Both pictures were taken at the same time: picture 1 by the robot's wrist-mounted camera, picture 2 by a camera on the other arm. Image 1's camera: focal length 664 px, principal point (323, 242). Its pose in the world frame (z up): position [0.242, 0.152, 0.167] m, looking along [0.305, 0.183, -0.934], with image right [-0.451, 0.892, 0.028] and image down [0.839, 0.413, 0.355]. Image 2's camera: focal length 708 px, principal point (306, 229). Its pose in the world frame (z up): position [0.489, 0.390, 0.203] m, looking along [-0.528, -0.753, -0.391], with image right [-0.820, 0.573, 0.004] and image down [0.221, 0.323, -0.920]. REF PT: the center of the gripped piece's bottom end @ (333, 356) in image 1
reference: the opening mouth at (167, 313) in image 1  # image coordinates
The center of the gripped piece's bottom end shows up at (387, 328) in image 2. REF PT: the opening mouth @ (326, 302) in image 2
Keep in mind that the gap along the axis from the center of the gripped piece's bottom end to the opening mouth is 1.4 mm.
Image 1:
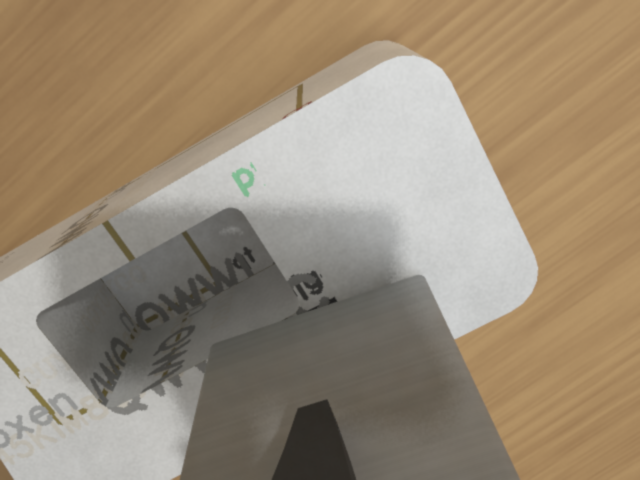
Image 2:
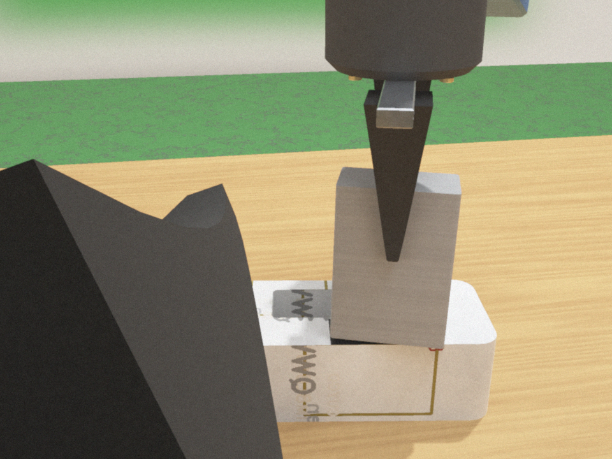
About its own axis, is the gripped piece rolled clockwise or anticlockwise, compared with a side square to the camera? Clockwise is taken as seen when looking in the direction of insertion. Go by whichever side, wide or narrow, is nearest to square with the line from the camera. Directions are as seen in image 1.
Anticlockwise
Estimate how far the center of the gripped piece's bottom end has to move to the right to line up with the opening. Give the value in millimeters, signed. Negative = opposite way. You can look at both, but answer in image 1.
-36.4
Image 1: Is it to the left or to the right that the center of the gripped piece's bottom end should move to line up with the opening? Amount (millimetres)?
36.4 mm left
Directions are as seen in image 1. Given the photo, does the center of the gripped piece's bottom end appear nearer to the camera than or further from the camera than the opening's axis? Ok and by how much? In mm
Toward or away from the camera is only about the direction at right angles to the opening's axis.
4.2 mm further
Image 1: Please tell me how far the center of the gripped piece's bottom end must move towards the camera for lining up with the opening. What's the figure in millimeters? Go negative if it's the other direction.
4.2
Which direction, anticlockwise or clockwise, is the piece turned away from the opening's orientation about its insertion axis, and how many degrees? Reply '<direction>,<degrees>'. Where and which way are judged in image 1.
clockwise,10
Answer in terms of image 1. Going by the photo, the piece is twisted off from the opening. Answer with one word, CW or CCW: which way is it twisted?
CW
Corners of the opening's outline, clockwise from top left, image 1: (30, 317), (236, 202), (304, 308), (107, 411)
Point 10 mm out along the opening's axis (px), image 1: (158, 336)
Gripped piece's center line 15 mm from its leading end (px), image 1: (337, 395)
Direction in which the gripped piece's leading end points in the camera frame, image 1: [-0.04, -0.35, 0.94]
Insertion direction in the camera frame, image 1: [-0.03, -0.36, 0.93]
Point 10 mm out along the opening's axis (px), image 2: (326, 284)
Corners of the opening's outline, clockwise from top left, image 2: (272, 289), (377, 289), (384, 317), (271, 318)
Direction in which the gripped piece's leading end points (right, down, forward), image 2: [-0.02, 0.92, 0.39]
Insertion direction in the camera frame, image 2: [0.00, 0.92, 0.39]
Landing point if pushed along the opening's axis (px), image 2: (387, 331)
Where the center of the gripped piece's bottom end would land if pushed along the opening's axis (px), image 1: (333, 353)
